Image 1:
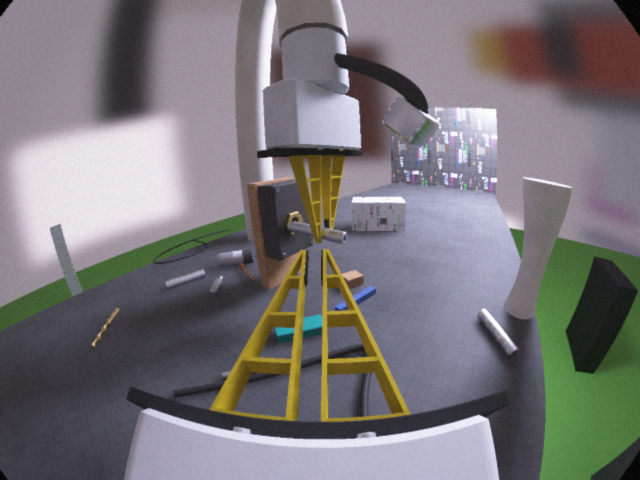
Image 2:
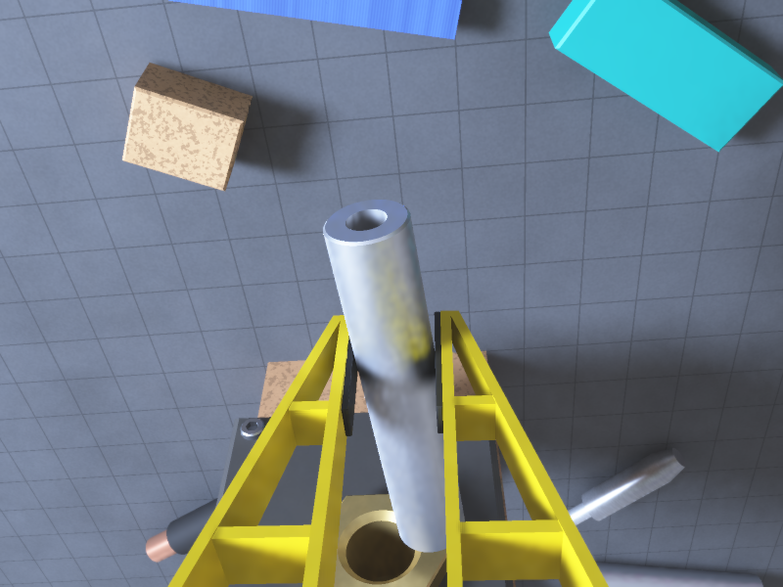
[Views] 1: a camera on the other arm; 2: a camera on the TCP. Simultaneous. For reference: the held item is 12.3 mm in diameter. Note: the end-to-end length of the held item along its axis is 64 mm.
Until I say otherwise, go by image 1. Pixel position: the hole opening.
(295, 223)
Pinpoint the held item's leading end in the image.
(292, 226)
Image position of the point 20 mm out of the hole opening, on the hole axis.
(308, 225)
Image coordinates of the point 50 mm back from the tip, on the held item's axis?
(331, 235)
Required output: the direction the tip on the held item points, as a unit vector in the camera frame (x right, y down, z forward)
[-0.83, -0.21, 0.52]
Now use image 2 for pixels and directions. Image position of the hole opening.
(379, 545)
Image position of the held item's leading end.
(431, 524)
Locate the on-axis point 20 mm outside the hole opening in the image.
(369, 478)
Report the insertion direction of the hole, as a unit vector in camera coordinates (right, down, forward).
[0.08, 0.78, 0.62]
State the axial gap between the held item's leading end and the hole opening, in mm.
5 mm
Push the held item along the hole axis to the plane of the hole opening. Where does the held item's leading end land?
(432, 539)
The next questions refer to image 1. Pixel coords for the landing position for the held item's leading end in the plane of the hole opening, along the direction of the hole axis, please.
(289, 226)
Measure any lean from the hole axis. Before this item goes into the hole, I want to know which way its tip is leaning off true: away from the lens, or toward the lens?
Toward the lens
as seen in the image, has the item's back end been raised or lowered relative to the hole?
it's been lowered.
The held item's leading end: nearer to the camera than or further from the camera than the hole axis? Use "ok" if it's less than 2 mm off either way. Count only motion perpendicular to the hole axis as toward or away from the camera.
nearer
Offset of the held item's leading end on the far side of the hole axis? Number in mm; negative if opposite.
-9
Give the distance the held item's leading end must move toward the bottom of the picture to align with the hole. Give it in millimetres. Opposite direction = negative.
-4
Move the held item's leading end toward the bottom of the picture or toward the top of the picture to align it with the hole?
up
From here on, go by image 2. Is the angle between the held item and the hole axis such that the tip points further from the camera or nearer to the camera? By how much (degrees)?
nearer, 5°
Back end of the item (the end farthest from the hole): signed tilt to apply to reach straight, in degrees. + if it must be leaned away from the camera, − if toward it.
-5°
